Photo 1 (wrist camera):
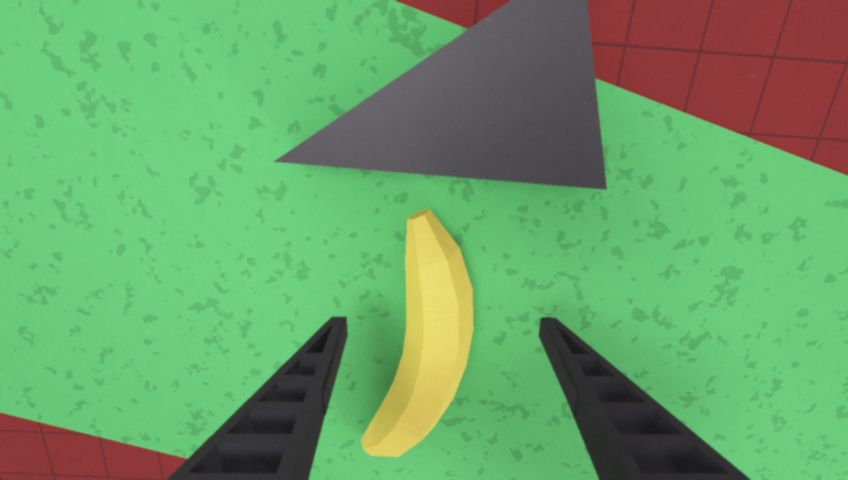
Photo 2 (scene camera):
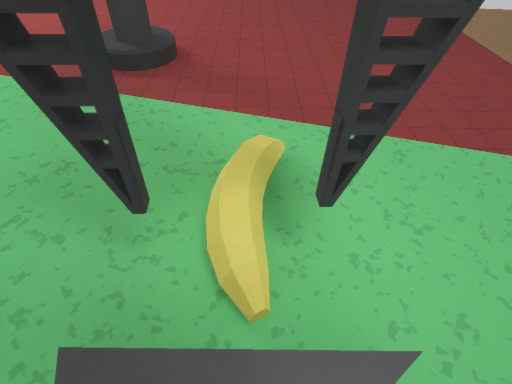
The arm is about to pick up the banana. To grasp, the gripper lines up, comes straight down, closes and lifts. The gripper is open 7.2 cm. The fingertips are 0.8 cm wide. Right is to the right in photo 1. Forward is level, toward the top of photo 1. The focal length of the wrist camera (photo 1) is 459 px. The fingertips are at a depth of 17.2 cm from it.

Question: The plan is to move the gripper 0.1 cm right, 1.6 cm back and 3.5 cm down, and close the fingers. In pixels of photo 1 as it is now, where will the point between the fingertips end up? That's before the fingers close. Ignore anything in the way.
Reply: (441, 316)

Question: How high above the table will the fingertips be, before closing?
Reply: 1.0 cm

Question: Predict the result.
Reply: It's held firmly, and lifts cleanly.

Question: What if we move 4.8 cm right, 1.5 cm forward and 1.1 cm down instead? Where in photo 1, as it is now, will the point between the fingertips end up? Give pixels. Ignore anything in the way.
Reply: (566, 276)

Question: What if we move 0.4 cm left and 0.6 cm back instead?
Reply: (432, 341)

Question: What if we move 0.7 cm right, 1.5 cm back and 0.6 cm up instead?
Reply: (463, 370)

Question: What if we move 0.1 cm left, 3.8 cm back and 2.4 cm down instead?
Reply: (438, 372)
